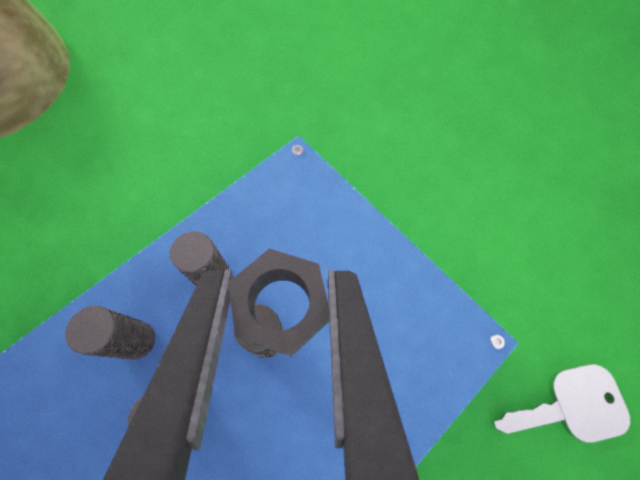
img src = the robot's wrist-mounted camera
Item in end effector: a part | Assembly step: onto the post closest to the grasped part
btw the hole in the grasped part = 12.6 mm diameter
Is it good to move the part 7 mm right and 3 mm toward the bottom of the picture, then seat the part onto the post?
Not yet. That move goes the wrong way. Shift the part 7 mm left and 3 mm toward the bottom of the picture. Then slide it straight on.
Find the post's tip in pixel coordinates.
(256, 327)
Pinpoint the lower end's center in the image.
(282, 307)
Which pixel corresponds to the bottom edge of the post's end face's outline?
(255, 351)
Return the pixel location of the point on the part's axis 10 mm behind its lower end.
(278, 299)
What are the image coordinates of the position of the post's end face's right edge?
(280, 327)
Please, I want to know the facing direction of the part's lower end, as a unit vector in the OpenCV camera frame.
[-0.03, 0.35, 0.94]
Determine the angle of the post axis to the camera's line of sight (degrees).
10.2
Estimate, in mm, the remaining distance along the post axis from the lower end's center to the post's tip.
Hard to tell when looking along the axis: probably 3 to 14 mm. A side view would settle it.
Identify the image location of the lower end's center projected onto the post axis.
(252, 322)
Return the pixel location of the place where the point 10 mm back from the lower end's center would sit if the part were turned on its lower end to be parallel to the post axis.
(279, 298)
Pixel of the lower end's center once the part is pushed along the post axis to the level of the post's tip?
(284, 314)
